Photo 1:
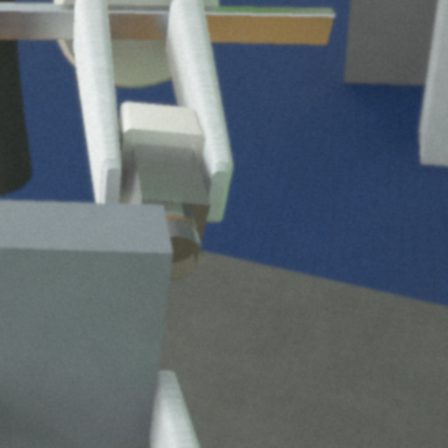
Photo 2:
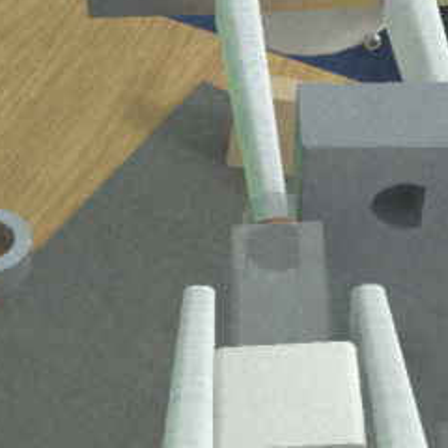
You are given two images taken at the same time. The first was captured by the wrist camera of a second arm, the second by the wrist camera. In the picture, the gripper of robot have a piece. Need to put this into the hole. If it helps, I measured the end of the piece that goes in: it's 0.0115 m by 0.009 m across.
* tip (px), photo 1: x=174, y=258
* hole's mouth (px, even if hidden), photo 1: x=66, y=261
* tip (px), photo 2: x=276, y=214
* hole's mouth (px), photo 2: x=403, y=207
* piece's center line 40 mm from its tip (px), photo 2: x=288, y=432
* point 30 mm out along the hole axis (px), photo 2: x=433, y=359
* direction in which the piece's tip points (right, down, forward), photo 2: [-0.01, -0.57, 0.82]
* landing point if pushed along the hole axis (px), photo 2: x=276, y=206
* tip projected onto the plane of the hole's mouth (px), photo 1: x=175, y=263

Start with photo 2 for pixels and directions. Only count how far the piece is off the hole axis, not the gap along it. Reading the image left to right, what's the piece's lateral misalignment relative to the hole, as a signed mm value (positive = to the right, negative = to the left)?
-22 mm

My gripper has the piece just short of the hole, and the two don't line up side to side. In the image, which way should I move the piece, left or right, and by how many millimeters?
Right, 22 mm

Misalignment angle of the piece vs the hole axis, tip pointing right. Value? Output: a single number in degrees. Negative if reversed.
0.0

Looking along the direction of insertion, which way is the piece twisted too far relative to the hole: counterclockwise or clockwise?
counterclockwise

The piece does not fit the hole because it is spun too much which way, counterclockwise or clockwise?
counterclockwise

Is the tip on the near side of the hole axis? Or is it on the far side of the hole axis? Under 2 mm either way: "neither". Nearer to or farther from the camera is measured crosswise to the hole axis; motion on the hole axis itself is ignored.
near side

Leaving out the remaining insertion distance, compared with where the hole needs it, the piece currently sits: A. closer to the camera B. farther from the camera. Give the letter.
A
